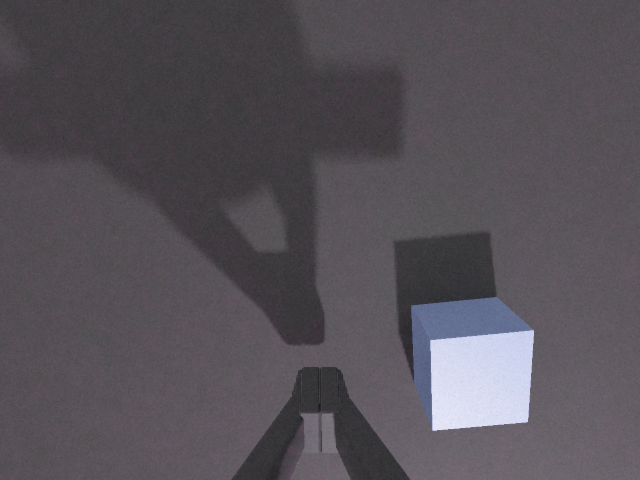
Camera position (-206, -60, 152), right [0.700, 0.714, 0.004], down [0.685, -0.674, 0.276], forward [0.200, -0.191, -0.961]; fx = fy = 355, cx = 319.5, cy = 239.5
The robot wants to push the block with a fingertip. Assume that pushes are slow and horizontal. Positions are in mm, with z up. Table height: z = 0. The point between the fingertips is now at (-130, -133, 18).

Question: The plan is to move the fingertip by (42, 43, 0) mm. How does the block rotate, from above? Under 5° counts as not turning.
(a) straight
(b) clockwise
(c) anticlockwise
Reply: c
